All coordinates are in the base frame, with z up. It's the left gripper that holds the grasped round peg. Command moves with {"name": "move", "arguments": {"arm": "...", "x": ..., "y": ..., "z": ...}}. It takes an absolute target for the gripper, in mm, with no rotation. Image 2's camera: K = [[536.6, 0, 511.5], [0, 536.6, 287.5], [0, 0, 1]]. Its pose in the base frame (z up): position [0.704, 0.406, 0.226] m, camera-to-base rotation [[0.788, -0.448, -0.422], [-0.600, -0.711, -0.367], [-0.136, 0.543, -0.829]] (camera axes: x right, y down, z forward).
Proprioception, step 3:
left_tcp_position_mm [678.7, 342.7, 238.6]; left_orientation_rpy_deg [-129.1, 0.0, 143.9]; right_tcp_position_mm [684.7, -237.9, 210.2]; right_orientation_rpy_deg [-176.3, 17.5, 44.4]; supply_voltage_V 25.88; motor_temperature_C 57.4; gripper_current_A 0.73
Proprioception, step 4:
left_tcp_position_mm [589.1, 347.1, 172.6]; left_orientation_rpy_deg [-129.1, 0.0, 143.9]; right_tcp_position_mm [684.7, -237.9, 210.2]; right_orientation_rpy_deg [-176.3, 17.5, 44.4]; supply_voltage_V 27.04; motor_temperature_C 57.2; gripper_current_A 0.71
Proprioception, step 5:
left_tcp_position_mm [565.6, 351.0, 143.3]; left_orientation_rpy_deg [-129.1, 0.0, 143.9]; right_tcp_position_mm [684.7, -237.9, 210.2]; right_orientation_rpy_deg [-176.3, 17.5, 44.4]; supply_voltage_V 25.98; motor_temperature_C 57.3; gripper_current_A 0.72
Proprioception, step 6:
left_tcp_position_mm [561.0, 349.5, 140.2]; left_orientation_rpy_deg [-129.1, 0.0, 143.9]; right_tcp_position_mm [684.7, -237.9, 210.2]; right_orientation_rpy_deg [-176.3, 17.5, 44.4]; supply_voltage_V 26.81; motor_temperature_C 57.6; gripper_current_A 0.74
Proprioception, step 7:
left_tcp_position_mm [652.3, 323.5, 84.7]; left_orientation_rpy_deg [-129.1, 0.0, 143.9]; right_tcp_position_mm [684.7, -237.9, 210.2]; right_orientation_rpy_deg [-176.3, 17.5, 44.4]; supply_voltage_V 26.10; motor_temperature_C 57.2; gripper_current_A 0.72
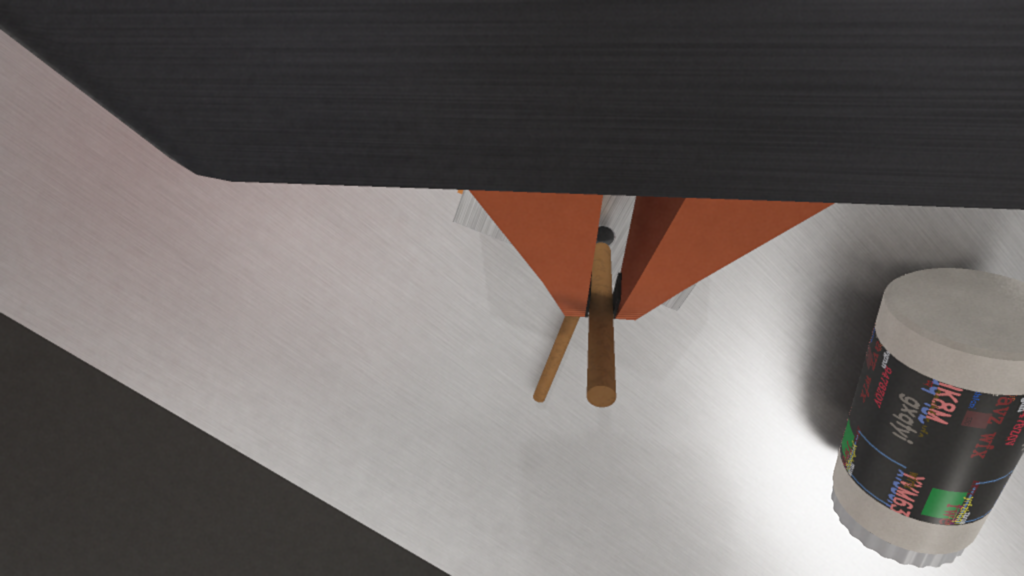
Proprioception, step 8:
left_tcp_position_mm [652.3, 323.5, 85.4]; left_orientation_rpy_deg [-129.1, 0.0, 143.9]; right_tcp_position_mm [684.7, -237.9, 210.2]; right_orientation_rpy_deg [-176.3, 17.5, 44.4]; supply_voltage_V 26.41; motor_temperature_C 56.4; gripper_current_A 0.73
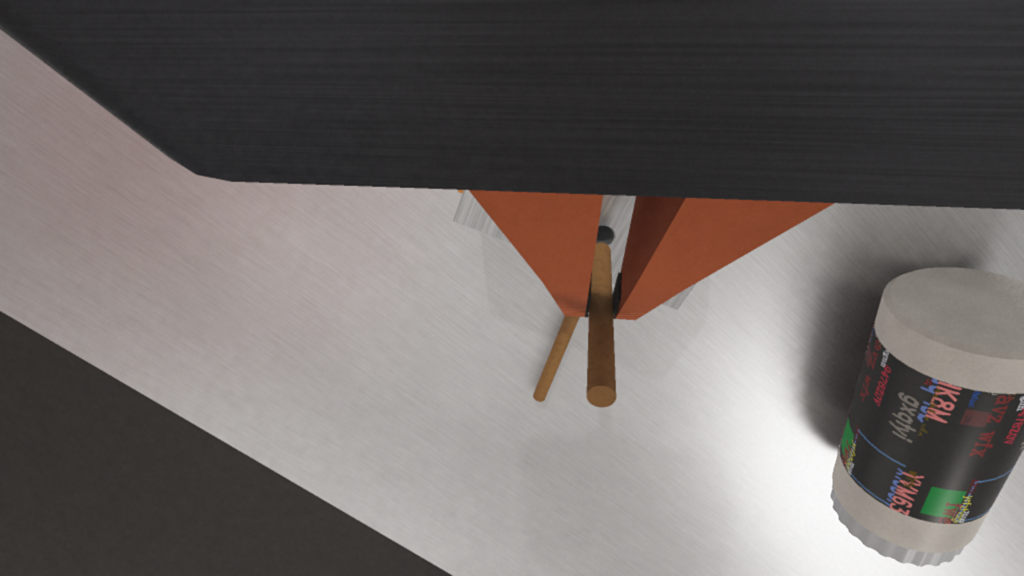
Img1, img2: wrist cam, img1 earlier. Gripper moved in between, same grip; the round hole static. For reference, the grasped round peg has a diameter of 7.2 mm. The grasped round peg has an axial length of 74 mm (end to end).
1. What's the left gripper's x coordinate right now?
652.3 mm

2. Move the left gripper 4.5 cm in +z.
{"name": "move", "arguments": {"arm": "left", "x": 652.3, "y": 323.5, "z": 130.4}}
